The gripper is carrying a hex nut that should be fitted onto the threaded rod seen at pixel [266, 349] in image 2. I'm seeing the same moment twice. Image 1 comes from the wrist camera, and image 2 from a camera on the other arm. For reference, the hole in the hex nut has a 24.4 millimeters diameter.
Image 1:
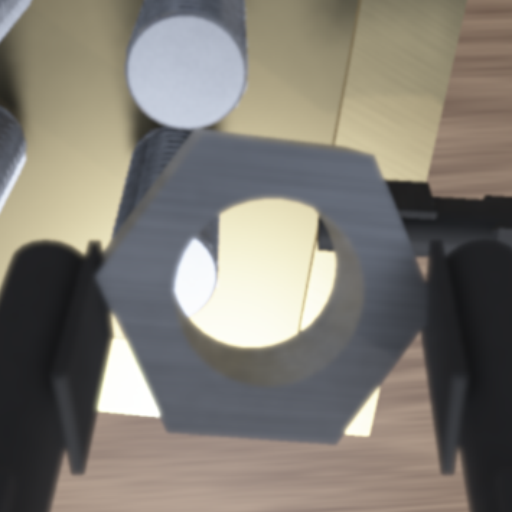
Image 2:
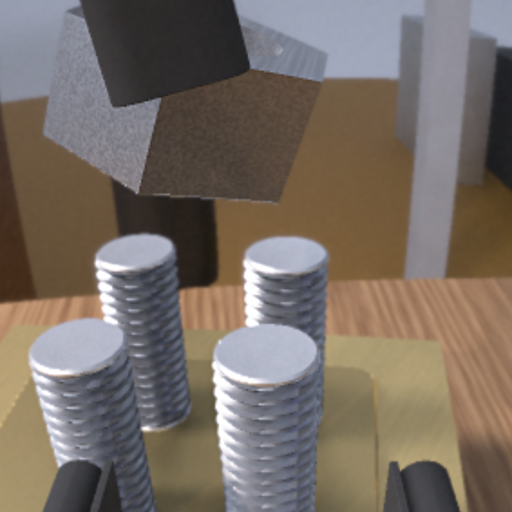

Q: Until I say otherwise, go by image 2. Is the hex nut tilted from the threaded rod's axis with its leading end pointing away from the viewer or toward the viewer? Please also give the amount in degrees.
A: away, 6°
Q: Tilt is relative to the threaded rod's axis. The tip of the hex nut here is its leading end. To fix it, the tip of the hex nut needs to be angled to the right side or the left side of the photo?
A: It needs to be angled to the right side.
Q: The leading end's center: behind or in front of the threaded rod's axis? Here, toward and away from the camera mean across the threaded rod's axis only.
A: in front
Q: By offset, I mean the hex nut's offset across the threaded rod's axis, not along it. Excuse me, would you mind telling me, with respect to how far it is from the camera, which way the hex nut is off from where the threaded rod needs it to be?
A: Too near the camera
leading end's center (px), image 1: [254, 265]
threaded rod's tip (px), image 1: [186, 73]
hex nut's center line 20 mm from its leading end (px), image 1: [270, 292]
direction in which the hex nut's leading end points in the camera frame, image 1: [-0.15, -0.08, 0.99]
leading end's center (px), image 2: [175, 144]
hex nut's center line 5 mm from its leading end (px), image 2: [182, 117]
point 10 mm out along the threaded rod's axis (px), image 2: [265, 309]
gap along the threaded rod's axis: 49.7 mm
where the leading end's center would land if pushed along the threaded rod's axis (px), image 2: [196, 384]
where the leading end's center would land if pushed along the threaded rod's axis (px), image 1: [249, 145]
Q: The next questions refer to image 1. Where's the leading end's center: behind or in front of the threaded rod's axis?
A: behind
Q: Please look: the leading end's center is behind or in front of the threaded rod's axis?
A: behind
